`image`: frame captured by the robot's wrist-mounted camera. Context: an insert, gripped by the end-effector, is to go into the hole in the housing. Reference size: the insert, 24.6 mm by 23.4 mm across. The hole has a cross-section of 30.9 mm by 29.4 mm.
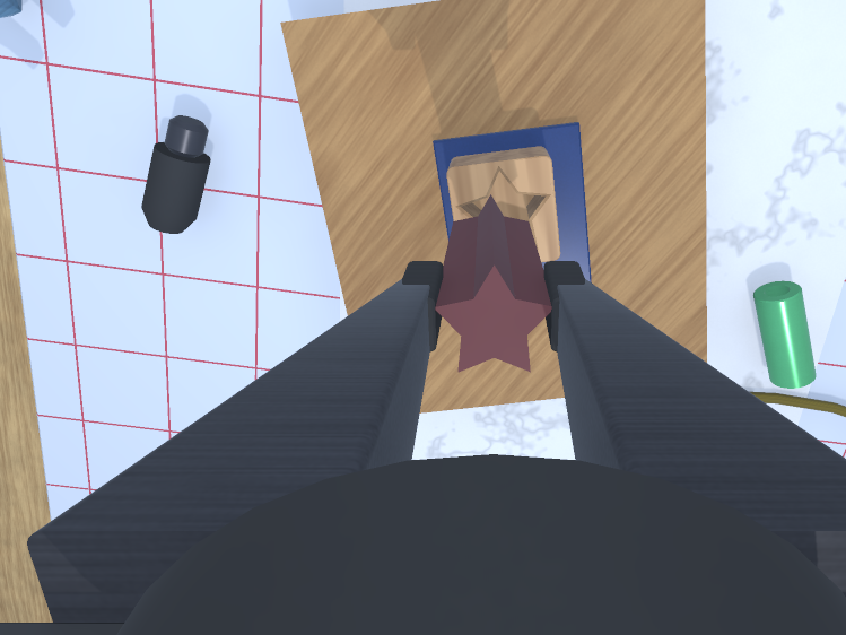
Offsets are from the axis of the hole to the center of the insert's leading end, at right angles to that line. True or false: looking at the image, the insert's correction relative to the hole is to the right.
True
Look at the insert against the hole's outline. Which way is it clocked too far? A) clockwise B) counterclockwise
A
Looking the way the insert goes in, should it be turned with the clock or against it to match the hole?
Against it
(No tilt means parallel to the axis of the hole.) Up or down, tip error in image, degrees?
Down 3°
